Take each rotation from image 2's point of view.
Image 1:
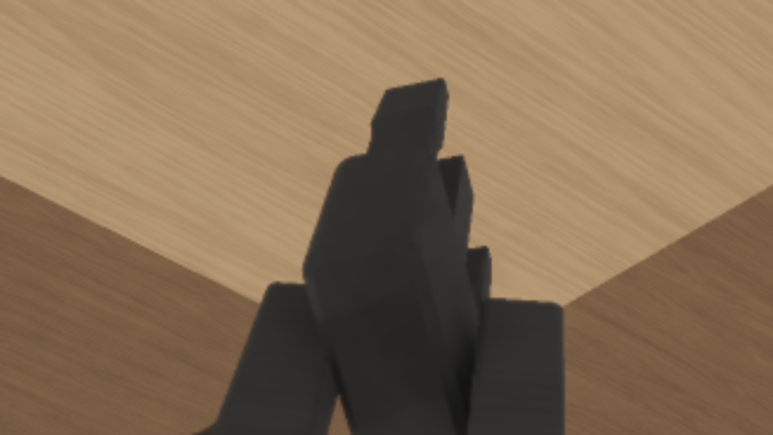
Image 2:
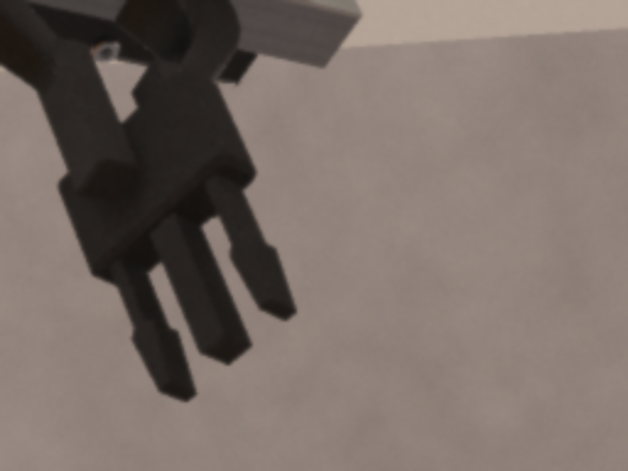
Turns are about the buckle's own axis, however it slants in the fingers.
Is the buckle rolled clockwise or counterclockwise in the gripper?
clockwise
